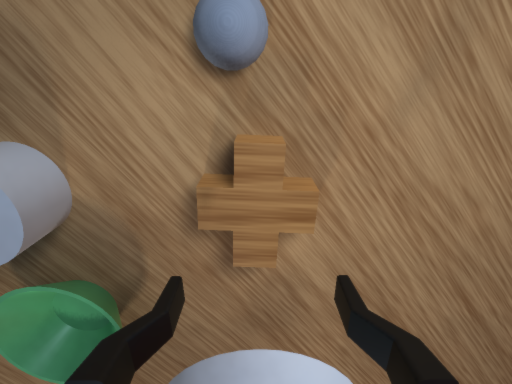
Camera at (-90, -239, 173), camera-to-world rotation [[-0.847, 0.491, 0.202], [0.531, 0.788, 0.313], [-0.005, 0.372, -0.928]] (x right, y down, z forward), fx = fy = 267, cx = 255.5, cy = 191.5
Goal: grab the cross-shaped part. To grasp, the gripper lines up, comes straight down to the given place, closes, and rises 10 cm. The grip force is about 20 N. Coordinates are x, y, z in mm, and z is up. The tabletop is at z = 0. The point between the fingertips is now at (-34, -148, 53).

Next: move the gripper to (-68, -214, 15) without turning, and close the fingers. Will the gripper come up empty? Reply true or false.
false
